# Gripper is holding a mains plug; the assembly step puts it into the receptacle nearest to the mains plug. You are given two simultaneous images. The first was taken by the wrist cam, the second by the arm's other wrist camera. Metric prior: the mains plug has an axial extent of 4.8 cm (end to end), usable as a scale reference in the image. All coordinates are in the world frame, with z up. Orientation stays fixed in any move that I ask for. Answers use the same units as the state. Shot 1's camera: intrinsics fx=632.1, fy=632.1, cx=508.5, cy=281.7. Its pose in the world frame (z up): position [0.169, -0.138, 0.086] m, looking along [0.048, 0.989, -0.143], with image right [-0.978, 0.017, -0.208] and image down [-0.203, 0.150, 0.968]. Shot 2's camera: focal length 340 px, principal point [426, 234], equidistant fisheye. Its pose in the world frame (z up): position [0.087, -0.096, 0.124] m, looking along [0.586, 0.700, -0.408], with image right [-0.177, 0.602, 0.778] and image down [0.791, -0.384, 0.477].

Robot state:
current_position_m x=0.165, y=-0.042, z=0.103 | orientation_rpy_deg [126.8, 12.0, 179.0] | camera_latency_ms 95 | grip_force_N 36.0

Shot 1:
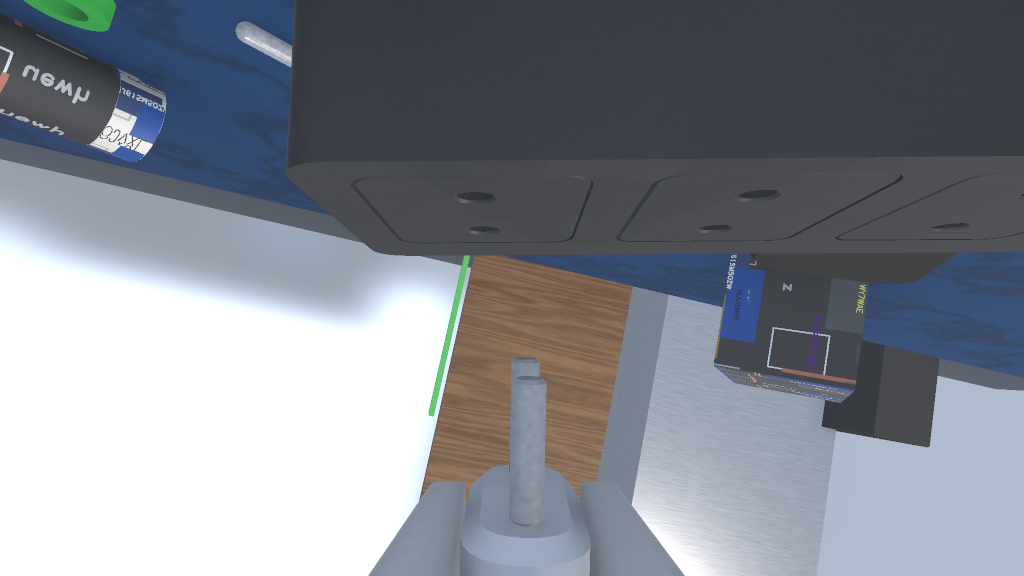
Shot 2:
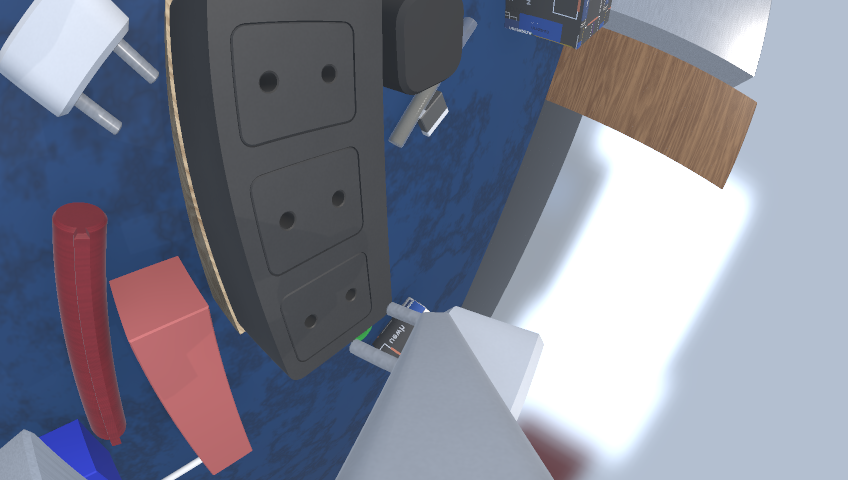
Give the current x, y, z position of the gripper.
x=0.165, y=-0.042, z=0.103
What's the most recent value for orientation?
[126.8, 12.0, 179.0]
